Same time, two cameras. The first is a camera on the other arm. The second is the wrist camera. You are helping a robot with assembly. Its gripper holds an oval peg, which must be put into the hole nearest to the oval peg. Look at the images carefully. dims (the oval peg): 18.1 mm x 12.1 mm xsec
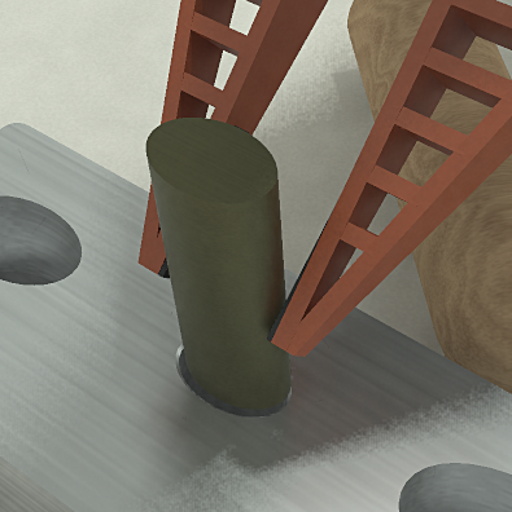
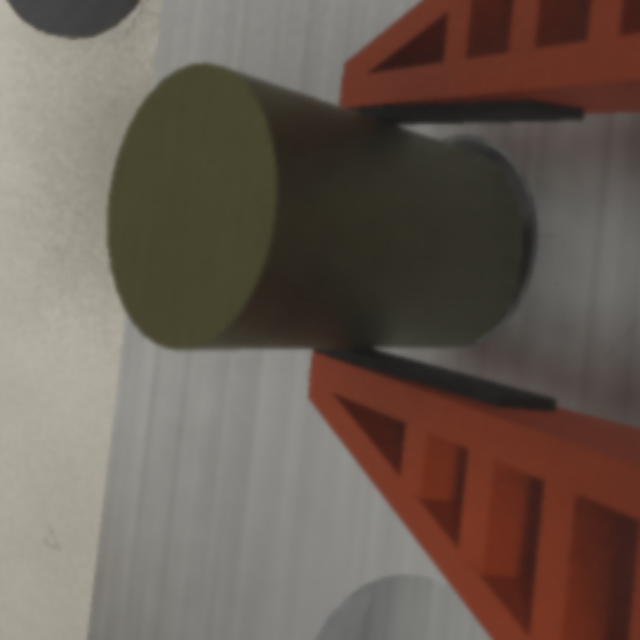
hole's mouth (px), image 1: (232, 373)
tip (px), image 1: (237, 368)
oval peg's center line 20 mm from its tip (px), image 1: (227, 292)
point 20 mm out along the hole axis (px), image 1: (235, 288)
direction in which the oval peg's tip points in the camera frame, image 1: [0.11, 0.64, 0.76]
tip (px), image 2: (455, 248)
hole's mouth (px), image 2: (459, 240)
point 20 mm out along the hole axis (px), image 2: (405, 232)
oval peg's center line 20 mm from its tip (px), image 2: (367, 234)
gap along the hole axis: 1.9 mm
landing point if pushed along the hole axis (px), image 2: (459, 248)
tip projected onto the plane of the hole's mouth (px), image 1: (237, 375)
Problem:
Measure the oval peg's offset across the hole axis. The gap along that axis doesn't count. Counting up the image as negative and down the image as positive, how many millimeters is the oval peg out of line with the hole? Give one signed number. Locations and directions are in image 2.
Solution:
+0.8 mm
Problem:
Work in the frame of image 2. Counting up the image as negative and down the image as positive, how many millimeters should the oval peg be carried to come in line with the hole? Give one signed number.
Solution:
-0.8 mm
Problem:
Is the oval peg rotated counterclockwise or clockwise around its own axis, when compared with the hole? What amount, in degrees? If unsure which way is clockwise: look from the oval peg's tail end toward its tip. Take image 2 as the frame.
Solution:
0 deg
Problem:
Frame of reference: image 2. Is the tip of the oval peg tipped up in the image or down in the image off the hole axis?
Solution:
down
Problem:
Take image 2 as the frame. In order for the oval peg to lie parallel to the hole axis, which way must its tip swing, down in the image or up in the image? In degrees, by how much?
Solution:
2 deg up
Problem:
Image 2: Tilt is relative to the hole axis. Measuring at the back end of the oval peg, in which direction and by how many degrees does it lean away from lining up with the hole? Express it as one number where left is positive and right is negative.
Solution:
+7°
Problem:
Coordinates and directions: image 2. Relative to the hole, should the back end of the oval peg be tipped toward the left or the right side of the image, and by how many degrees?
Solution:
Toward the right side, 7 degrees
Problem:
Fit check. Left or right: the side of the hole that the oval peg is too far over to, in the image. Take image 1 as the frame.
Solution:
Right
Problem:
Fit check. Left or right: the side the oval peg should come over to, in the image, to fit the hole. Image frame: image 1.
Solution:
Left
